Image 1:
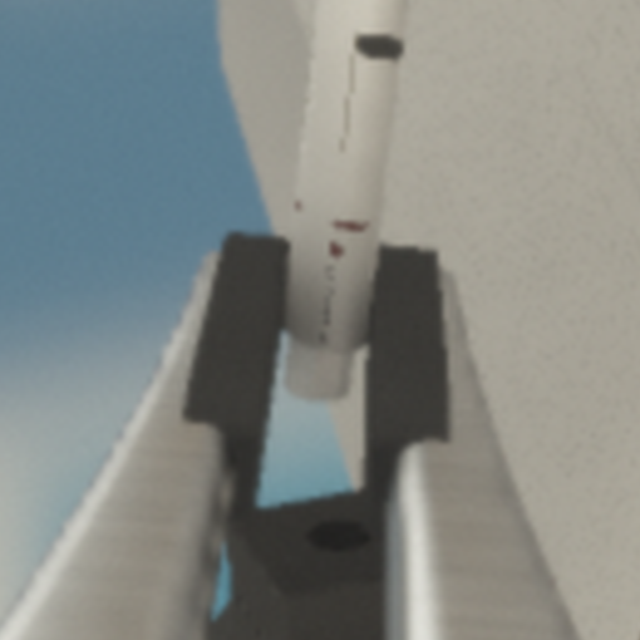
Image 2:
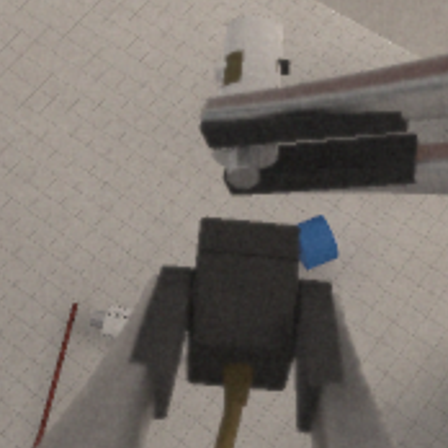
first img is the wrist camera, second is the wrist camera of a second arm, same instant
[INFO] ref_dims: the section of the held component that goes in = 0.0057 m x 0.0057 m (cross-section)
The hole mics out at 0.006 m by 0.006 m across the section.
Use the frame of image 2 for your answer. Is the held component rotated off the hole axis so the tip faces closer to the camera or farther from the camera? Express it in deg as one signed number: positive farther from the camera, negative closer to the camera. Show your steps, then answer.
Tip at (243, 178)
30 mm back along its center line: (251, 74)
If it were straight, that would be at (253, 57)
The difference has a component of 15.1 px farther from the camera
At about 3.44 px/mm, that's 15.1 / 3.44 = 4.4 mm
Its back end leans asin(4.4 / 30) = 8° that way, so its tip points closer to the camera
Final answer: -8
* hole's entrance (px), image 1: (339, 535)
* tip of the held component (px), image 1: (316, 391)
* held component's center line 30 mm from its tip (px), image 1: (354, 63)
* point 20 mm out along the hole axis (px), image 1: (334, 332)
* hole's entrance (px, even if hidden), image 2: (247, 245)
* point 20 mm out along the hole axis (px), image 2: (254, 156)
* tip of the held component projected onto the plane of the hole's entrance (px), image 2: (237, 241)
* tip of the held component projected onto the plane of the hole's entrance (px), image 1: (320, 528)
